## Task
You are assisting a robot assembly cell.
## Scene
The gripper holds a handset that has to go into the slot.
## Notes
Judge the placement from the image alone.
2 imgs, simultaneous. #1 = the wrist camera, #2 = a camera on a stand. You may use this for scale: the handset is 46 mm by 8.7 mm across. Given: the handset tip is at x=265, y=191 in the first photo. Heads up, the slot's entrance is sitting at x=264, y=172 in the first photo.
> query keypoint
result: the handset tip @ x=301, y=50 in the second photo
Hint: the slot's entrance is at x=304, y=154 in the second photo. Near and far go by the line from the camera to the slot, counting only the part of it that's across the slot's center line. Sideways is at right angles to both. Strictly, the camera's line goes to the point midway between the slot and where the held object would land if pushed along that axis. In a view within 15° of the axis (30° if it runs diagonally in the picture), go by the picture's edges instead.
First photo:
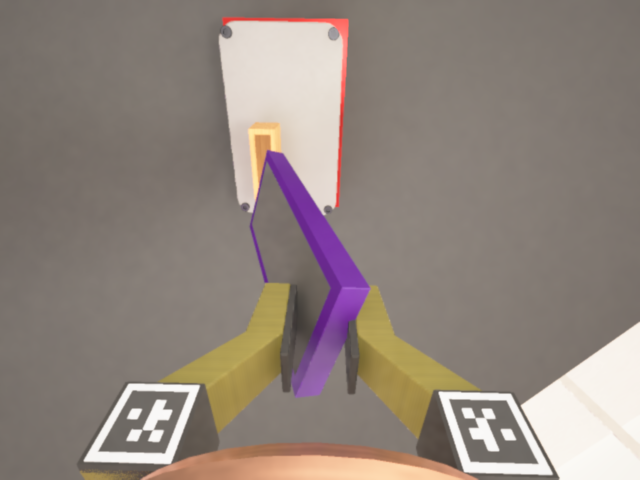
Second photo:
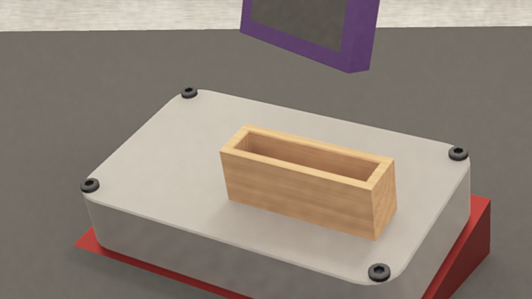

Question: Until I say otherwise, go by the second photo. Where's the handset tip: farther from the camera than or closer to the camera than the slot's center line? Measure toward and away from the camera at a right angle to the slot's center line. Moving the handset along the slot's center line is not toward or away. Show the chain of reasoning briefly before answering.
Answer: The second photo: tip at x=301, y=50, slot at x=304, y=154
The first photo: tip at x=265, y=191, slot at x=264, y=172
Let g be the gap along the axis, d the offset away from the second photo's camera, and s the offset to the right in the second photo
s ≈ 3.0 mm
In the second photo it looks 30.6 mm out along the axis: 0.8 g + 0.6 d = 30.6
In the first photo it looks 8.7 mm out along the axis: 0.38 g - 0.84 d + 0.4 s = 8.7
Solving: g = 33.6 mm, d = 6.3 mm
So: Farther
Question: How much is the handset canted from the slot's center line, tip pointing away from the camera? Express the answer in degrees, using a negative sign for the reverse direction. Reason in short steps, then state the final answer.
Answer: Tip at x=301, y=50
10 mm back along its center line: x=305, y=17
If it were straight, that would be at x=297, y=20
The difference has a component of 4.3 px farther from the camera
At about 1.66 px/mm, that's 4.3 / 1.66 = 2.6 mm
Its back end leans asin(2.6 / 10) = 15° that way, so its tip points closer to the camera
So: -15
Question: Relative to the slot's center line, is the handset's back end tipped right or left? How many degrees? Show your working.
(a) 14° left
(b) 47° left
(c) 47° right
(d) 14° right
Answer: Tip at x=301, y=50
10 mm back along its center line: x=305, y=17
If it were straight, that would be at x=297, y=20
The difference has a component of 8.4 px right
At about 3.45 px/mm, that's 8.4 / 3.45 = 2.4 mm
Its back end leans asin(2.4 / 10) = 14° that way, so its tip points left
So: d
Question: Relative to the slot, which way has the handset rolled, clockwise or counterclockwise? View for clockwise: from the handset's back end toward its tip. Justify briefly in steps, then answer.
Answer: Across its tip, its midline runs from x=249, y=31 to x=358, y=72
Matched to the slot, that would run from x=235, y=33 to x=371, y=68
So it's rolled about 17° clockwise
So: Clockwise
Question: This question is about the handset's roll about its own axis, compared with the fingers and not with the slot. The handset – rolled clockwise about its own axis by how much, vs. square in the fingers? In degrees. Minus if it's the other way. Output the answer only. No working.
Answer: +17
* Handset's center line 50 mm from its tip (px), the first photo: x=285, y=240
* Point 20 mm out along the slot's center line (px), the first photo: x=258, y=183
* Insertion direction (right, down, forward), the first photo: [0.04, -0.51, 0.86]
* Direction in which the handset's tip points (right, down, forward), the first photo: [-0.30, -0.54, 0.78]
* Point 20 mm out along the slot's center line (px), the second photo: x=297, y=101
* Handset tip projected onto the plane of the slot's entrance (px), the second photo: x=312, y=141
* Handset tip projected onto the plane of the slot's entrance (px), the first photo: x=275, y=171
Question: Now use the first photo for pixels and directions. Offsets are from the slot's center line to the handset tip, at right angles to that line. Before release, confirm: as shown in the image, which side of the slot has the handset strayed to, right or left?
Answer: Right
